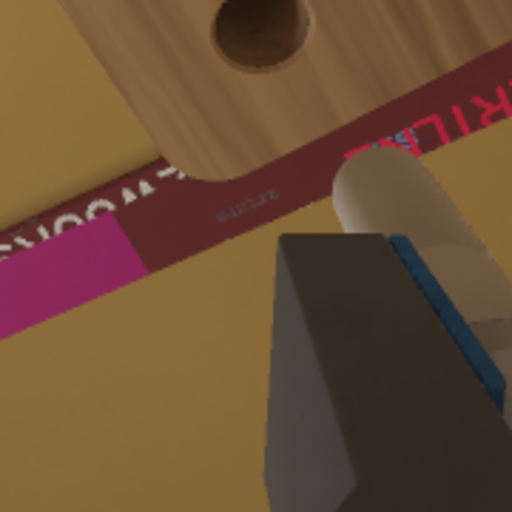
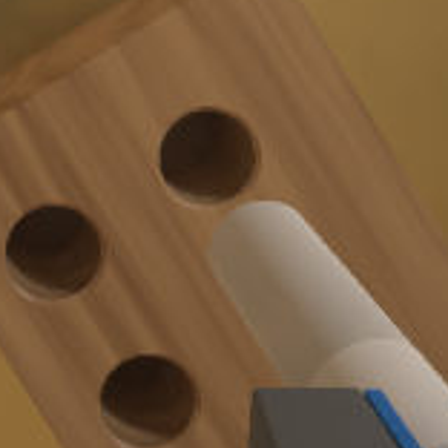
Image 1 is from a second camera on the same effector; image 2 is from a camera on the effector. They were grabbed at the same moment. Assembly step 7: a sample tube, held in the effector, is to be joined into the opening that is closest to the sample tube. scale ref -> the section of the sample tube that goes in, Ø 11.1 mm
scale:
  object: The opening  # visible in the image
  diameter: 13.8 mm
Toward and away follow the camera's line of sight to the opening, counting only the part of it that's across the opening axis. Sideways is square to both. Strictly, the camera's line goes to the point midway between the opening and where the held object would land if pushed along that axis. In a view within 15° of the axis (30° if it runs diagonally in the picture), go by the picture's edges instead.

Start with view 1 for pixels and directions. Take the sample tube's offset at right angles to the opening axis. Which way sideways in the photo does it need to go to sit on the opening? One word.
left
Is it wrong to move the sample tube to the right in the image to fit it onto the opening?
Yes
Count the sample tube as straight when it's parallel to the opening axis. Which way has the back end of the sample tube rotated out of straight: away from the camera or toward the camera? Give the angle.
Toward the camera, 16°
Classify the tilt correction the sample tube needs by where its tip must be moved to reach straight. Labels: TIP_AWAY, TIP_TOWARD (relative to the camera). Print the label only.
TIP_TOWARD
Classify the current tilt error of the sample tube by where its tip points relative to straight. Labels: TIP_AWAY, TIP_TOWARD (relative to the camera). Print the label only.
TIP_AWAY
